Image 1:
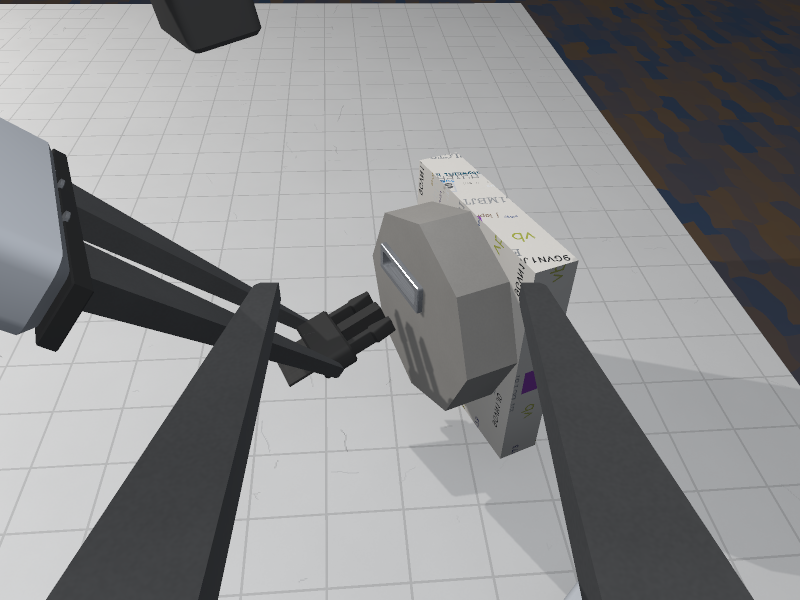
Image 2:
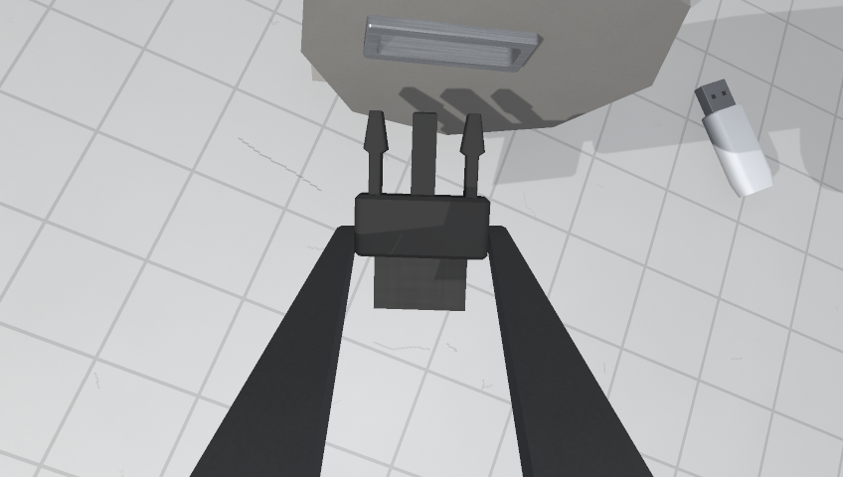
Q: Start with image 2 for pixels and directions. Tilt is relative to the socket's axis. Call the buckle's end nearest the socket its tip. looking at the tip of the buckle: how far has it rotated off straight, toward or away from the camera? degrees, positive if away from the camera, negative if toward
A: -19°
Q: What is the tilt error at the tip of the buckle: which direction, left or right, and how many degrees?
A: Right, 2°
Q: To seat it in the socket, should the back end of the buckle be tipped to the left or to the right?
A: right
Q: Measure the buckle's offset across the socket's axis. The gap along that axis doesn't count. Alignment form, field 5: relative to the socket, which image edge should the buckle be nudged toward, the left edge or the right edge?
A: Right edge
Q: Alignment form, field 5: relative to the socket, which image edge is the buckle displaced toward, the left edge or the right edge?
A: Left edge
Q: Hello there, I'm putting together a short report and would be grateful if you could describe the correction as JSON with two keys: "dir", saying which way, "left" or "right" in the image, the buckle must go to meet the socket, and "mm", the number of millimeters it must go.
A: {"dir": "right", "mm": 5.6}
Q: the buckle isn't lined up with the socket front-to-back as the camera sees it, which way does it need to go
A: forward, toward the camera
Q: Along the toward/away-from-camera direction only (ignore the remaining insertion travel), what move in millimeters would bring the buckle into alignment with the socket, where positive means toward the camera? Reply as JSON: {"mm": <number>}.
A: {"mm": 17.1}
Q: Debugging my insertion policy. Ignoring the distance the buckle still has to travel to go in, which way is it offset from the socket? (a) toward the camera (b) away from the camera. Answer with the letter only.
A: b
